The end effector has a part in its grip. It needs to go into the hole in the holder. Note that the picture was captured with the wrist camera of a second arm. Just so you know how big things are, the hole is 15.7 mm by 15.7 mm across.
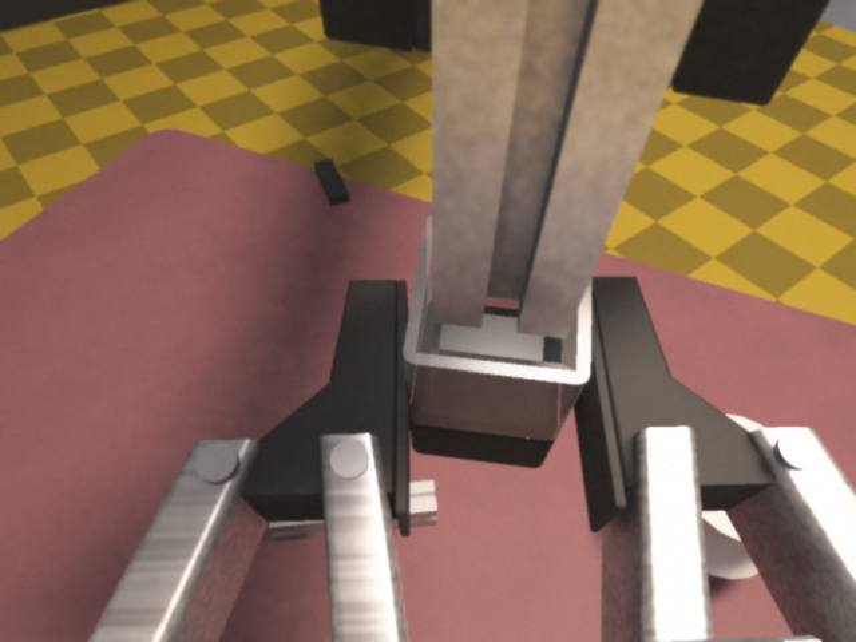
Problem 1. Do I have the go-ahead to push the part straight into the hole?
Yes. It's lined up and straight, so push it straight in.
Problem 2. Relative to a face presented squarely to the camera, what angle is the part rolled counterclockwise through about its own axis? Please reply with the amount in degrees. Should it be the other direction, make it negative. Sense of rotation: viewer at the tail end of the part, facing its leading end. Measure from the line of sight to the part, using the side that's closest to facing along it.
4
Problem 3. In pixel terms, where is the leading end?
[504, 273]
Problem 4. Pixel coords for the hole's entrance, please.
[502, 293]
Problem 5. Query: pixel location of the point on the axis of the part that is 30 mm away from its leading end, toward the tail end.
[542, 64]
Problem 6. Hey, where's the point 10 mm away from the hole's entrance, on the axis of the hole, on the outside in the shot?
[510, 246]
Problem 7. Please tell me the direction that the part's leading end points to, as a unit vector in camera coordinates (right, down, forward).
[-0.01, 0.48, 0.88]
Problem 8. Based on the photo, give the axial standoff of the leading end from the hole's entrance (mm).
4.7 mm
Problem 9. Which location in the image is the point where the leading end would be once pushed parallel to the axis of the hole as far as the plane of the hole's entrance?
[500, 294]
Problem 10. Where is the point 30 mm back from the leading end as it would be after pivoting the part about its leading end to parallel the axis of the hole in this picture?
[542, 64]
